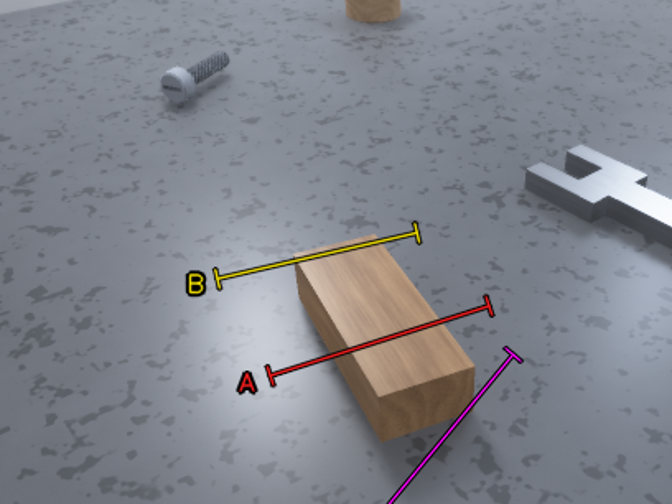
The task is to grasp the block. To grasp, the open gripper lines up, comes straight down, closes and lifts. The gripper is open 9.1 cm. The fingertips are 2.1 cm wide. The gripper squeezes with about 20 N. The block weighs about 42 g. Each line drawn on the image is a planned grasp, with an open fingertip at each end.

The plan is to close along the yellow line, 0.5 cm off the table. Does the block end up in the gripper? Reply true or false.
false
